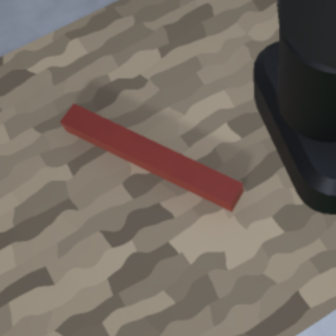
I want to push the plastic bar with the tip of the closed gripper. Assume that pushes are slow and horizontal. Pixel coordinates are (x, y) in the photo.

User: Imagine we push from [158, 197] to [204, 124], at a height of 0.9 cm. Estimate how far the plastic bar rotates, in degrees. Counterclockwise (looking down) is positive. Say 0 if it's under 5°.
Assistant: 41
